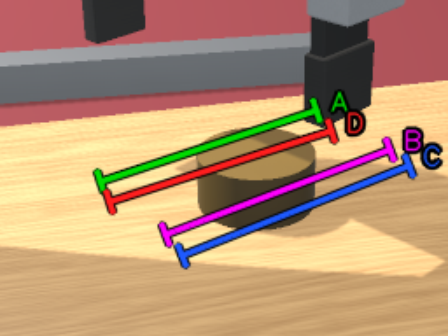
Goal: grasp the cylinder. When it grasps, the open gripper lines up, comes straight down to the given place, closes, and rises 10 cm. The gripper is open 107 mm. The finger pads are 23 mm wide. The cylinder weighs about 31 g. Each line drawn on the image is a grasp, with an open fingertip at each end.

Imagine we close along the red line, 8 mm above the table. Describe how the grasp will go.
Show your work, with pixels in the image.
Open fingertips: [109, 201] and [331, 131]
Way in: clear.
The fingers overlap it by 13 mm from their tips.
Width at the pads: 42 mm
Once gripped, the pads press on it about 20° from head-on.
Weight: about 31 g
Center of mass: [256, 176], 16 mm horizontally from the middle of where it's gripped
The pads can hold that.
Answer: It's held firmly, and lifts cleanly.
